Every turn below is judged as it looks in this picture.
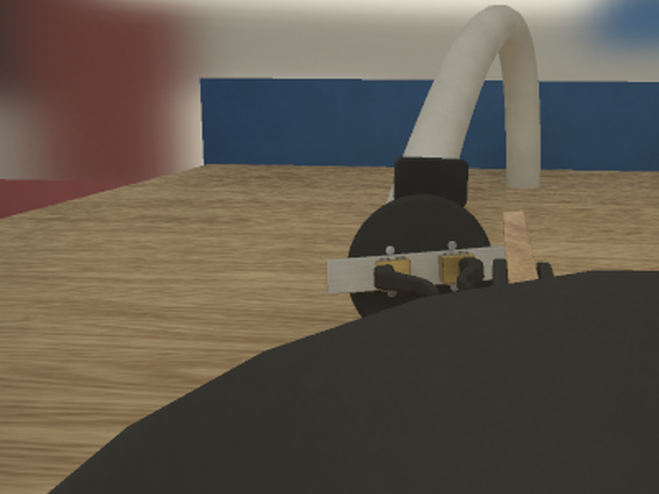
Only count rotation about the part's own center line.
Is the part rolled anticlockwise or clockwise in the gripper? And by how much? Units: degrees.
anticlockwise, 9°
